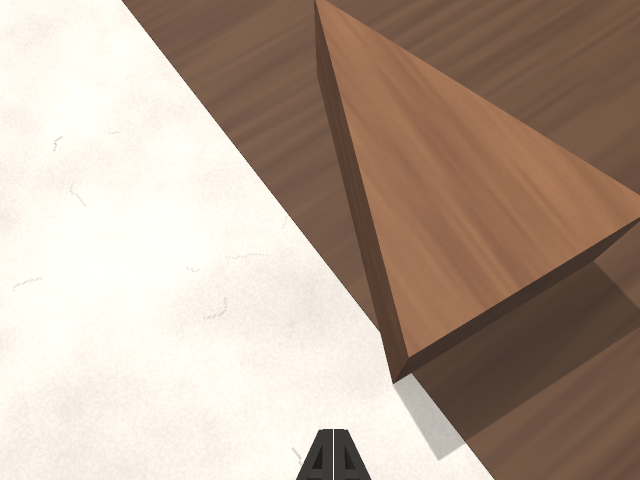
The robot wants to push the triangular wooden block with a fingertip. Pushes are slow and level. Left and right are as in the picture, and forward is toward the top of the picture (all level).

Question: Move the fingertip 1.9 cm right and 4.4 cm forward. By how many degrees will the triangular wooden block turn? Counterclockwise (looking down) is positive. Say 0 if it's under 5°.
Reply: 13

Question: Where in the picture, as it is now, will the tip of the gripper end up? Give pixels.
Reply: (409, 257)

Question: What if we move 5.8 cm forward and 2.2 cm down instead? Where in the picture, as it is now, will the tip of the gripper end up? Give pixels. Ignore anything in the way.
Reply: (331, 241)

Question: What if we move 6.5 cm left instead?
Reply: (33, 449)
